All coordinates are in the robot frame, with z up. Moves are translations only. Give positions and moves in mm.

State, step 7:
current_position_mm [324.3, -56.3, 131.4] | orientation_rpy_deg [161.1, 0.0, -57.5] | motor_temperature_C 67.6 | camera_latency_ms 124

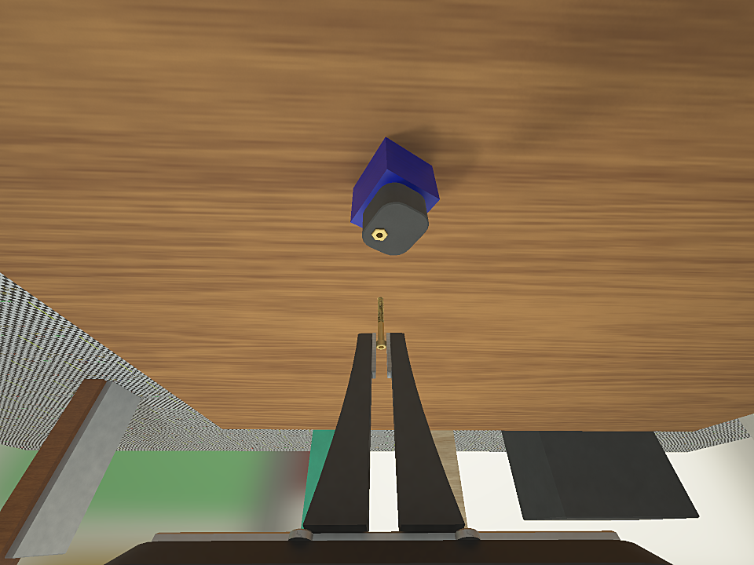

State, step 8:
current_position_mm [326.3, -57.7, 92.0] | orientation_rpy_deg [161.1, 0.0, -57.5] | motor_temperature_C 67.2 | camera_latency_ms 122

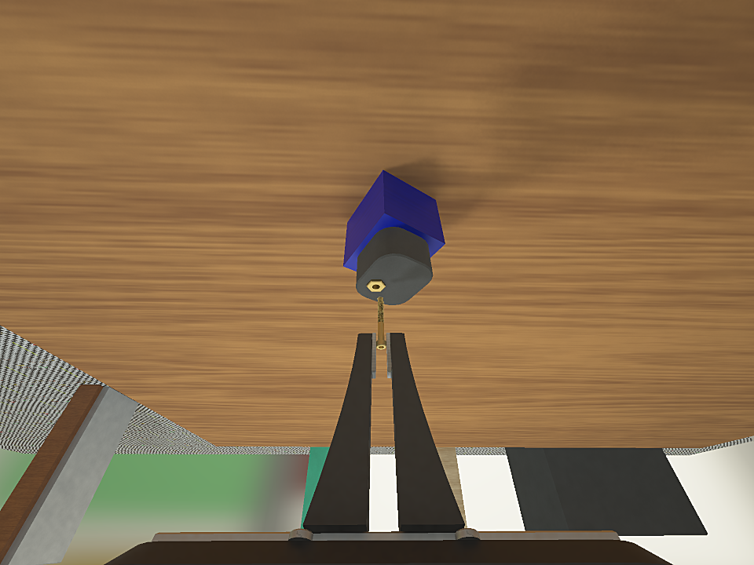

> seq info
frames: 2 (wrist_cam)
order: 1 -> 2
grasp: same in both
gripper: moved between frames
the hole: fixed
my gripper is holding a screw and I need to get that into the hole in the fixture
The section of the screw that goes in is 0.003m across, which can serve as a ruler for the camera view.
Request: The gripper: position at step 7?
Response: [324.3, -56.3, 131.4]

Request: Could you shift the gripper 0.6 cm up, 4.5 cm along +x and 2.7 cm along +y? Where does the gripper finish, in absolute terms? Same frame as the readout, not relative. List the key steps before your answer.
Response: Now at [326.3, -57.7, 92.0]
Move by [45.0, 27.0, 6.0]
x: 326.3 + 45.0 = 371.3
y: -57.7 + 27.0 = -30.7
z: 92.0 + 6.0 = 98.0
Answer: [371.3, -30.7, 98.0]
